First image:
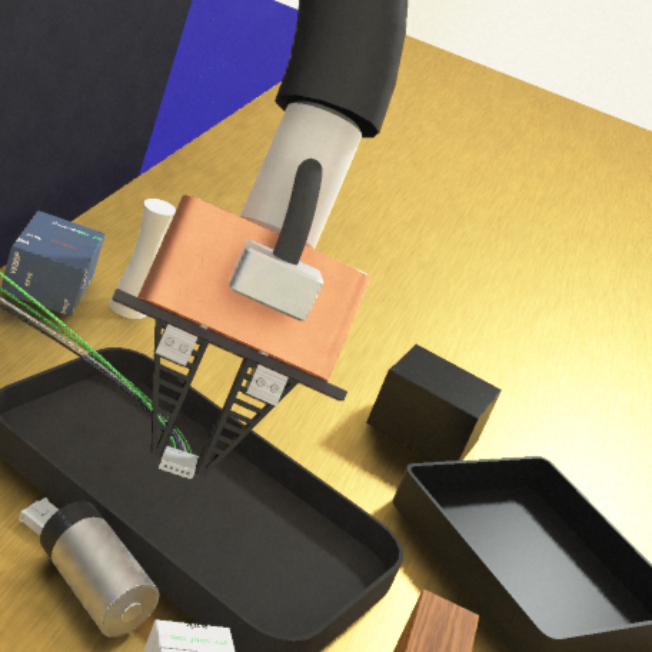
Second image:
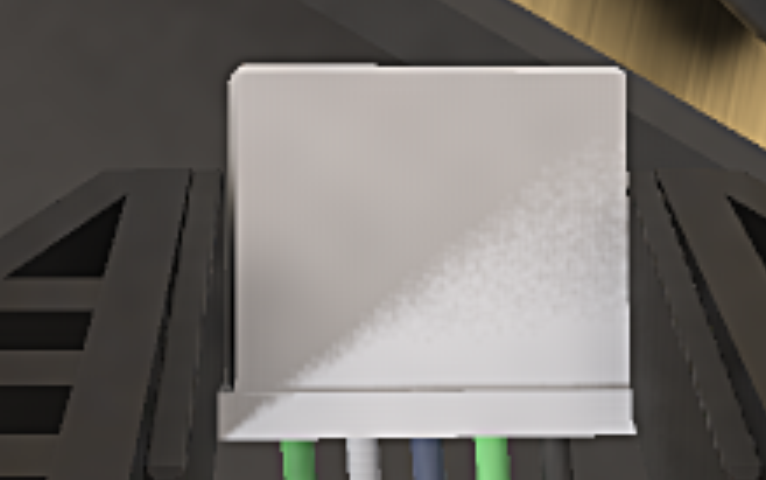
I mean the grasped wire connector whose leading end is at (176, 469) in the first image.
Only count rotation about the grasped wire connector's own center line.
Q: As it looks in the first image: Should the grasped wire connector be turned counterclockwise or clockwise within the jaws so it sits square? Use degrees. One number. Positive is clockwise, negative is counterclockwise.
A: +6.0

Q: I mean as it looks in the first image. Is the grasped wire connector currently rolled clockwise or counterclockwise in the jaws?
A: Counterclockwise
